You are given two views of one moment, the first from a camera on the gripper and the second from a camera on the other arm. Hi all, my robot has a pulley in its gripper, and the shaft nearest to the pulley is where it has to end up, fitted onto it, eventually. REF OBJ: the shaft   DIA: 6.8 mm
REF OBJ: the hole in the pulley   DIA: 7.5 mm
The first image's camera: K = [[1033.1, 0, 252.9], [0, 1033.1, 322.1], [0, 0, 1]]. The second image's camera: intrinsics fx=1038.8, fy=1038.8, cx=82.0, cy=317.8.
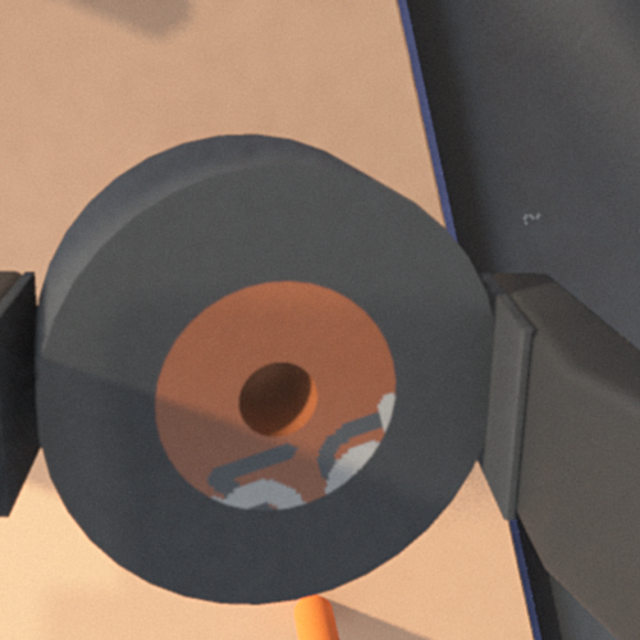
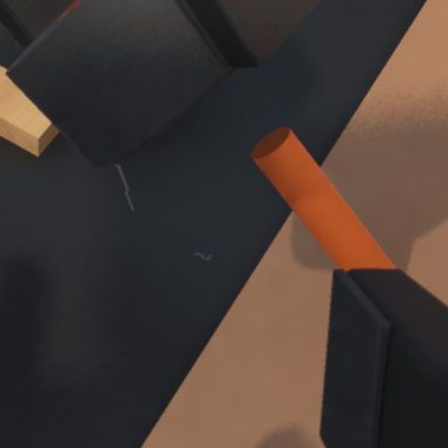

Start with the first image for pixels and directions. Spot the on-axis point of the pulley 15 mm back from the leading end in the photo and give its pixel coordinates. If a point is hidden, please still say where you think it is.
[268, 383]
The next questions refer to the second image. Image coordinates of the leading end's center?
[205, 64]
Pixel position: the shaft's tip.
[270, 143]
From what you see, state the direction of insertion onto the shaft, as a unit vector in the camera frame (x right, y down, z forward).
[0.64, 0.67, 0.38]
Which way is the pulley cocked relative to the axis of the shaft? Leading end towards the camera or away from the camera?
towards
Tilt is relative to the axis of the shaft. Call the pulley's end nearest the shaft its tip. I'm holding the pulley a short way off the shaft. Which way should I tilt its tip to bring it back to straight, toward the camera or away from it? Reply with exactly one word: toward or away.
away
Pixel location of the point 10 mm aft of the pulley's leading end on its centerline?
[158, 12]
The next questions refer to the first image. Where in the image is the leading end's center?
[238, 333]
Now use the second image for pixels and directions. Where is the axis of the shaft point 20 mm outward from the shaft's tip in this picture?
[189, 37]
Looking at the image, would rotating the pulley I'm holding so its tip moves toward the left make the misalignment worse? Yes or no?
No
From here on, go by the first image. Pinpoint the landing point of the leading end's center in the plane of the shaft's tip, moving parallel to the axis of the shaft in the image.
[232, 294]
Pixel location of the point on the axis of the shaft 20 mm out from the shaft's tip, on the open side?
[205, 339]
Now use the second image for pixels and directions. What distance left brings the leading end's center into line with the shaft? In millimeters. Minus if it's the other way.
-1
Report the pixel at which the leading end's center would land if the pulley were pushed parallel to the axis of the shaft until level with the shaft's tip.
[261, 137]
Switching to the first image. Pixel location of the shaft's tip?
[201, 285]
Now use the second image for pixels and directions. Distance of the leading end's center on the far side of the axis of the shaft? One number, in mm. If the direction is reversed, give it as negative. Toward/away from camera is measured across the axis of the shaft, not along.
4
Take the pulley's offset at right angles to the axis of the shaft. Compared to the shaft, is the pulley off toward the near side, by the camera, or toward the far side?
Toward the far side, 4 mm.
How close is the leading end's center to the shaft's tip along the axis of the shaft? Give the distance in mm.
14 mm
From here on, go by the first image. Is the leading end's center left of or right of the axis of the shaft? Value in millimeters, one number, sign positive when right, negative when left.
4
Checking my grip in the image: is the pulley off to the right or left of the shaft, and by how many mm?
Right, 4 mm
